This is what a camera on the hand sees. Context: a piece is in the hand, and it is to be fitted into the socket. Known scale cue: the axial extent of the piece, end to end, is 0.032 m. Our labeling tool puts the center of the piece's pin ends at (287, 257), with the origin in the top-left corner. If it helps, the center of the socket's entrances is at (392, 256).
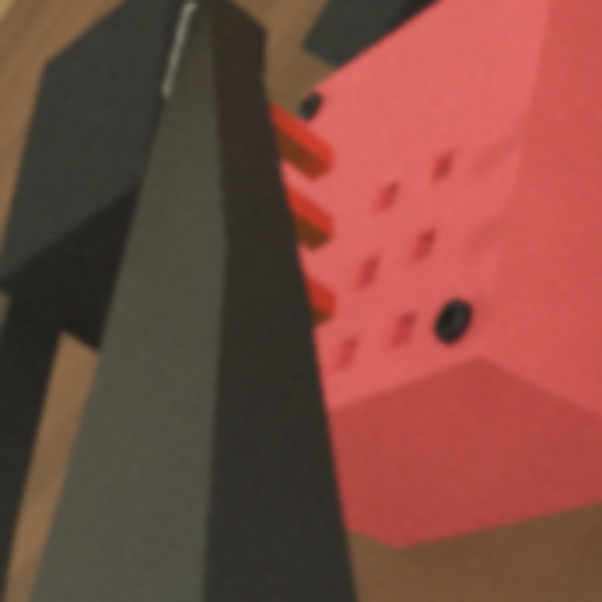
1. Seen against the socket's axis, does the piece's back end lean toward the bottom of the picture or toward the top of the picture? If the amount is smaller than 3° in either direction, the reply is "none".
Up

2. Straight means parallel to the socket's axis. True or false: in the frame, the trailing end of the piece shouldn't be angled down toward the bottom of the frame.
False

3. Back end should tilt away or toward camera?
away

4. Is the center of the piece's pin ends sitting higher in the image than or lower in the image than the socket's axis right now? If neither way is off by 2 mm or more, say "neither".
Lower

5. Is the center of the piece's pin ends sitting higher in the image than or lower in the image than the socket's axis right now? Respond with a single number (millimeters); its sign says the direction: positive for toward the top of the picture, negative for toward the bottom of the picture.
-6.4

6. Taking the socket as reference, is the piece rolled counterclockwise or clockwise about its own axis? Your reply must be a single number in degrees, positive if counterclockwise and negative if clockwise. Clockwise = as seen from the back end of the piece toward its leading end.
+19

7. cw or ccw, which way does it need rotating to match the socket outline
cw

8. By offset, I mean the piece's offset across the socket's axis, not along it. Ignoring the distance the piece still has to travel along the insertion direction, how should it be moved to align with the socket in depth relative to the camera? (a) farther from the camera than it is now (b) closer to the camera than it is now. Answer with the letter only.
a

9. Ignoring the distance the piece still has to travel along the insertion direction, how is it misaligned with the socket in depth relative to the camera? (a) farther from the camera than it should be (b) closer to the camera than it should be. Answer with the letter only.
b
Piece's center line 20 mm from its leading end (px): (165, 170)
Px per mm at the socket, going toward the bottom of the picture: 7.9
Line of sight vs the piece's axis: 58°
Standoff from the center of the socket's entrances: 13.1 mm
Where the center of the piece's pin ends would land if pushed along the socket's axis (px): (373, 304)
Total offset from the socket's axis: 6.7 mm
